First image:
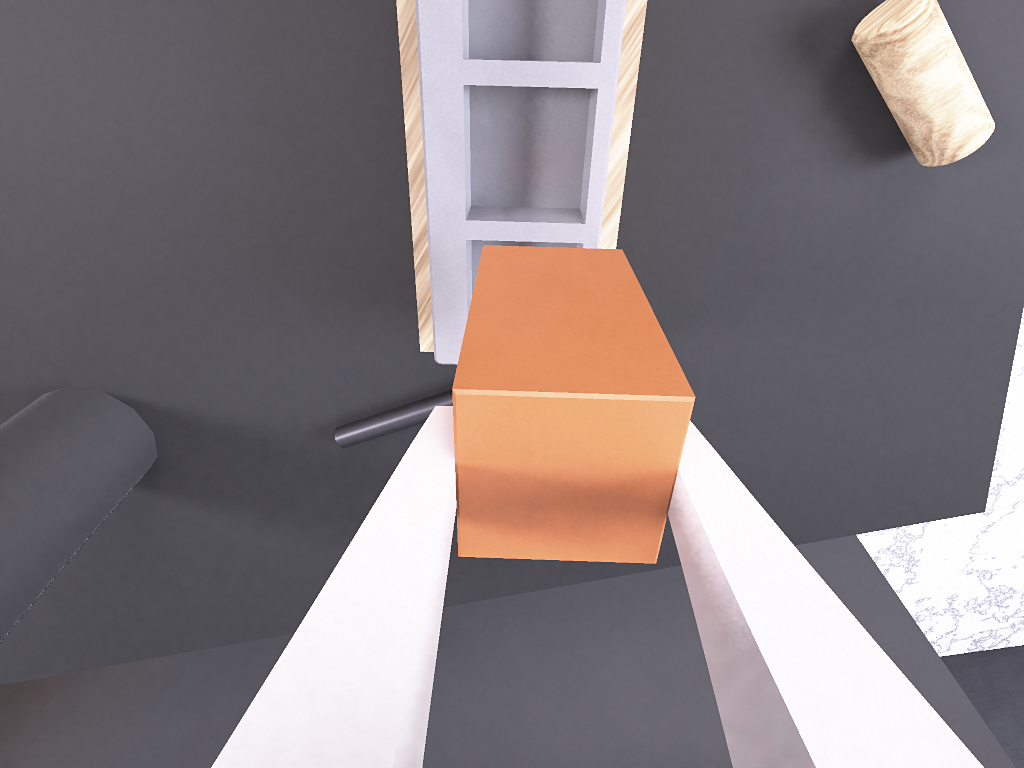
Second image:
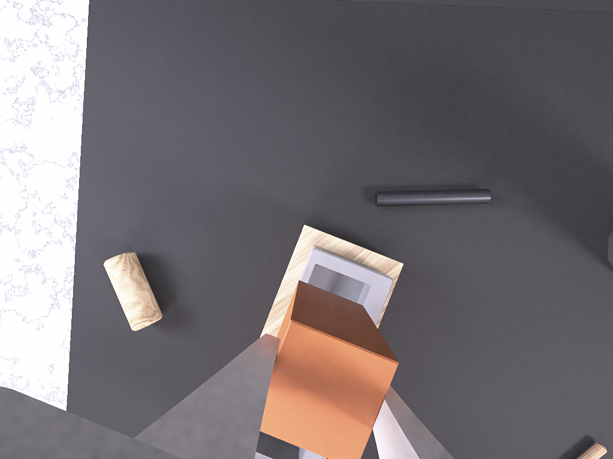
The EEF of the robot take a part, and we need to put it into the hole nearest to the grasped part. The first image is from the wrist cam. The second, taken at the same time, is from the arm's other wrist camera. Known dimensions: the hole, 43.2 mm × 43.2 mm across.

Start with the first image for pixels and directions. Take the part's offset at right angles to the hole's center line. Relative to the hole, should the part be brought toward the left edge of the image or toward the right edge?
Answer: It should be brought toward the left edge.
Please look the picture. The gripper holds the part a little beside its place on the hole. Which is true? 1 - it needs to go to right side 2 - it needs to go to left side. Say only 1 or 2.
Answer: 2
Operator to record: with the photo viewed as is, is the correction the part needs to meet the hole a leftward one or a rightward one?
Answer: Leftward
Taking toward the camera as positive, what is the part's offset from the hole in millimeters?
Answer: 8.5 mm
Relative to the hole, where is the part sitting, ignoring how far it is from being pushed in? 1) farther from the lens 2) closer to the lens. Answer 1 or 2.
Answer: 2
